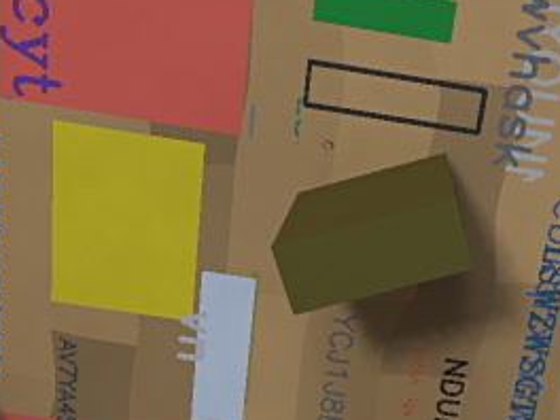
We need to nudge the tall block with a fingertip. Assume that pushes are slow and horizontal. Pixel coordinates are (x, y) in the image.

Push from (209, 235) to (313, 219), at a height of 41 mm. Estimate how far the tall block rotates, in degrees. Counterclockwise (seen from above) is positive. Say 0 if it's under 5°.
-13

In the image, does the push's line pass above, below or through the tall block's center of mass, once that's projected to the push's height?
Above it

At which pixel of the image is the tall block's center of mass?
(376, 226)
